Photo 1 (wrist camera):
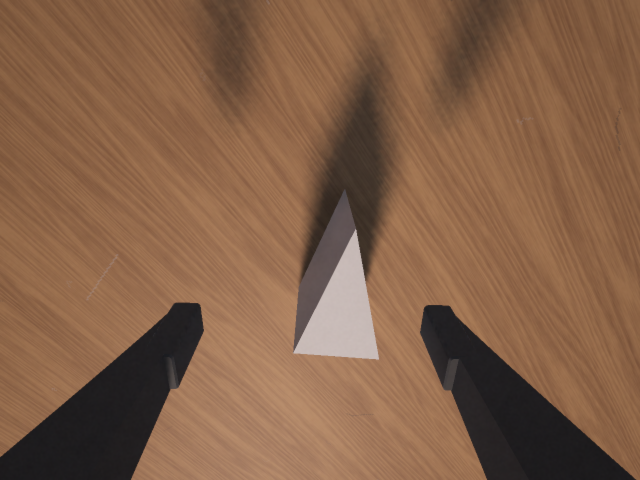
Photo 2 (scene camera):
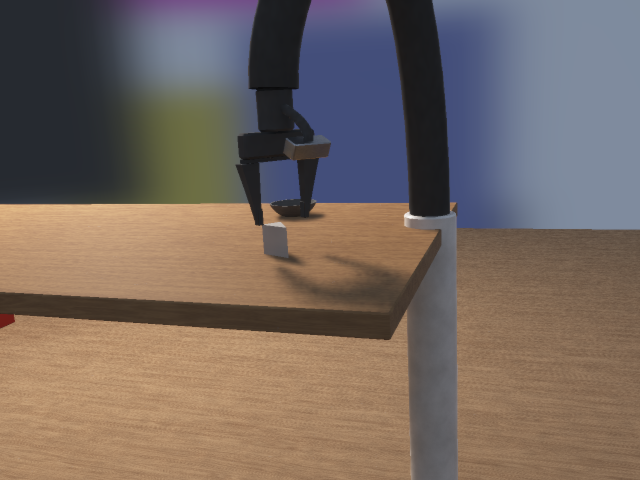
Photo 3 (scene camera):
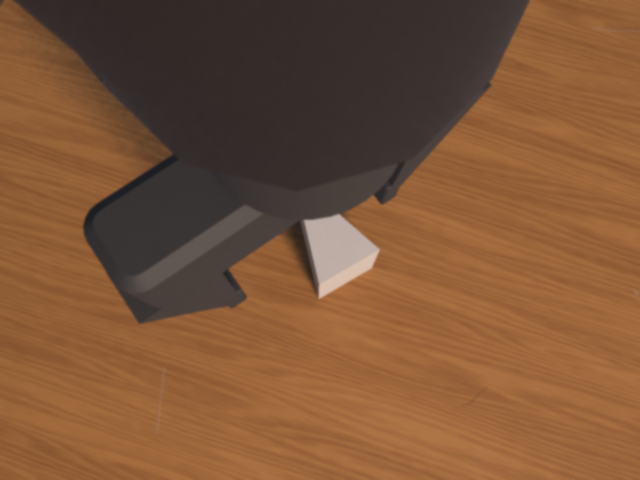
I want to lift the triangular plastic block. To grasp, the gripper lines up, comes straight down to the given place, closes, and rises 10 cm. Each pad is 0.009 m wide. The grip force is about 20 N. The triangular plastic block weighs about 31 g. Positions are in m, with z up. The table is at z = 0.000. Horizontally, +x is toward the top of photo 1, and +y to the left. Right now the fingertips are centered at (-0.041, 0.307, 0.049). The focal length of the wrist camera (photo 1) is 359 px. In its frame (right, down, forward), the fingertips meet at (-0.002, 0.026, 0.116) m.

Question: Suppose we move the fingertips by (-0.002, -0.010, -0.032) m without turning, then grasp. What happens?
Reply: It's held firmly, and lifts cleanly.
